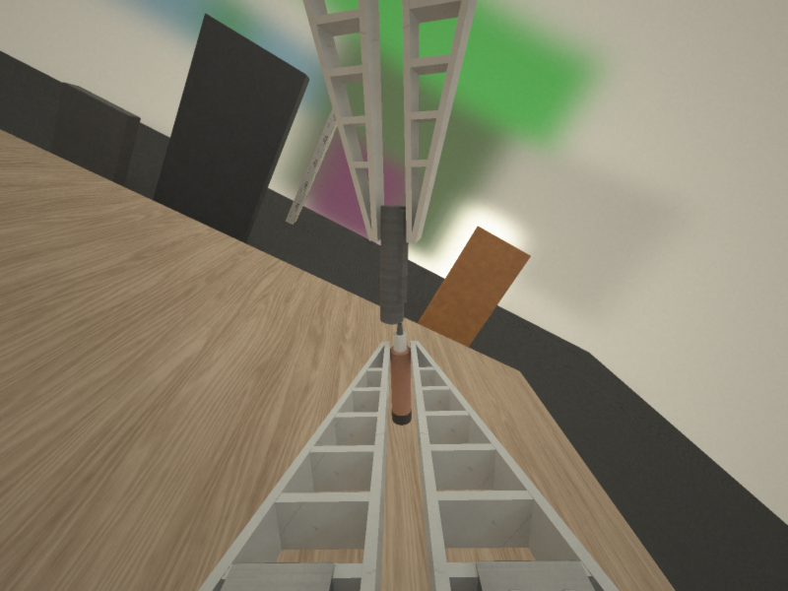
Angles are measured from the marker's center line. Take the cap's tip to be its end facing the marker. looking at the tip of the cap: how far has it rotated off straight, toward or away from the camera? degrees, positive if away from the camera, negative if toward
-3.3°

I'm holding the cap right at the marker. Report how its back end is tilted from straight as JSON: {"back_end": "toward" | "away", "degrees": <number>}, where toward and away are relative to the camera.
{"back_end": "away", "degrees": 3.3}

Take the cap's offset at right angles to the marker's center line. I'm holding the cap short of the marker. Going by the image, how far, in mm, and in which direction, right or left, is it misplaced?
3.5 mm, left

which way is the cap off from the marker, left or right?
left

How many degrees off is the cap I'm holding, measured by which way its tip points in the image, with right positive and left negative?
-2.5°

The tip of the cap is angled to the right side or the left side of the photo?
It is angled to the left side.

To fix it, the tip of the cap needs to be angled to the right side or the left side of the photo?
It needs to be angled to the right side.
